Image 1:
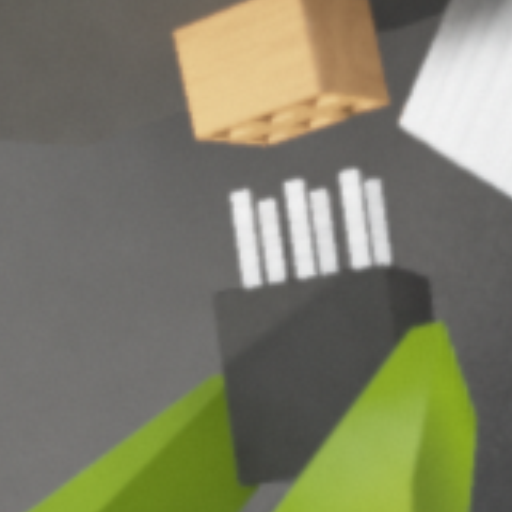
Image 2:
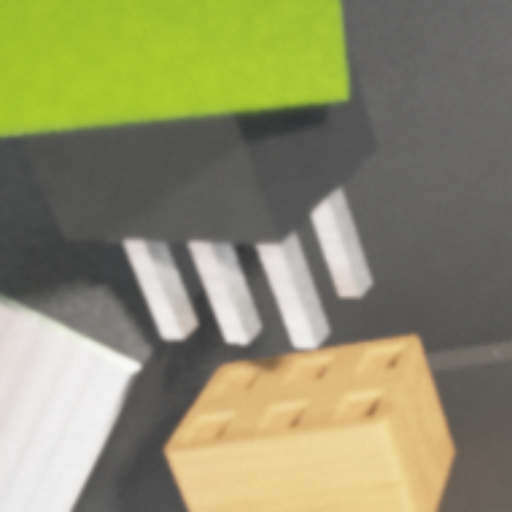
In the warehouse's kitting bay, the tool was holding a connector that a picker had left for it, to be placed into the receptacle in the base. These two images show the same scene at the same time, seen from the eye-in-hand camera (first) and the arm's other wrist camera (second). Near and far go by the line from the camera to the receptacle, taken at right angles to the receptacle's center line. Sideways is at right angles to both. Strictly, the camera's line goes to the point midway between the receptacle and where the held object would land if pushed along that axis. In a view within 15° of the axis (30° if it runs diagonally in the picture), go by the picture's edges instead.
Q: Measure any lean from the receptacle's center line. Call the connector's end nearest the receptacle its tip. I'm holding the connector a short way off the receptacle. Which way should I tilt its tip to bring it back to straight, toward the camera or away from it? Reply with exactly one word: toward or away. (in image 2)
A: toward
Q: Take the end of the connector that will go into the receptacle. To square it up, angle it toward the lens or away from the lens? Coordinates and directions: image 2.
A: Toward the lens
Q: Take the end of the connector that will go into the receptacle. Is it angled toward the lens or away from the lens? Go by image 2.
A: Away from the lens
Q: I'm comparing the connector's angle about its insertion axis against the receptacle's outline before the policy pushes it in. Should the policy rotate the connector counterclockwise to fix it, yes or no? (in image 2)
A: Yes.
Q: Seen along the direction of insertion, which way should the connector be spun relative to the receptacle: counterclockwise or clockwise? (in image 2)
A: It should be spun counterclockwise.
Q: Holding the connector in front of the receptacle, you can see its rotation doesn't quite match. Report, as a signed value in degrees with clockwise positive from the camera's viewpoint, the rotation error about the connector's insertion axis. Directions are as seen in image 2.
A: +16.1 degrees
